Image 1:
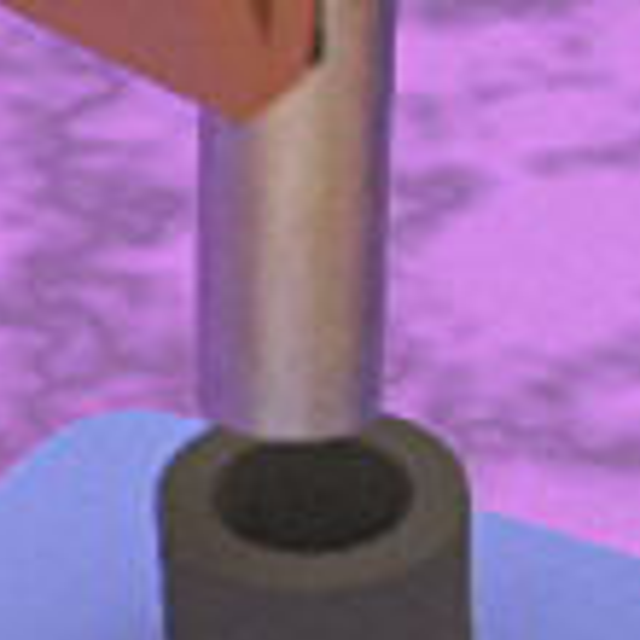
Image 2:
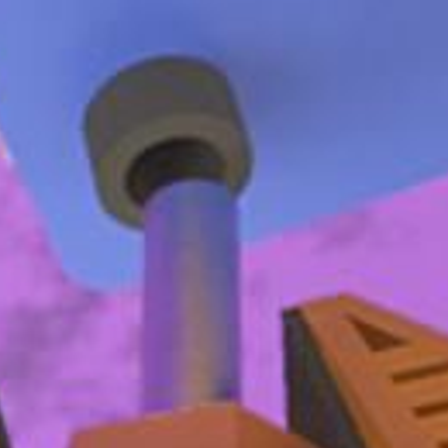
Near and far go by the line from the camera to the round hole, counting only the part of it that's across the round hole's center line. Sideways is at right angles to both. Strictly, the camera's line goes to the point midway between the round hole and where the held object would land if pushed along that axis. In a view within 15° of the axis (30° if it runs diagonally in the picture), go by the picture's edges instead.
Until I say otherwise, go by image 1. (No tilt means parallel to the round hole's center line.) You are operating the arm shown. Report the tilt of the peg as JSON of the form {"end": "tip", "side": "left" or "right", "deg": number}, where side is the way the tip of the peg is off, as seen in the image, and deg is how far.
{"end": "tip", "side": "left", "deg": 4}
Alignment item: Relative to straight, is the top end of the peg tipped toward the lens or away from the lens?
The top end is tipped 10° away from the lens.
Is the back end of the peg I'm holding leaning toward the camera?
No.
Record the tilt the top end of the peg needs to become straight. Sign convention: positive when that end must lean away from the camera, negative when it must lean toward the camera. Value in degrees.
-10°
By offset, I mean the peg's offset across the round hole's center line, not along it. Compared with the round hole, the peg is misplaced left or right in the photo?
Left
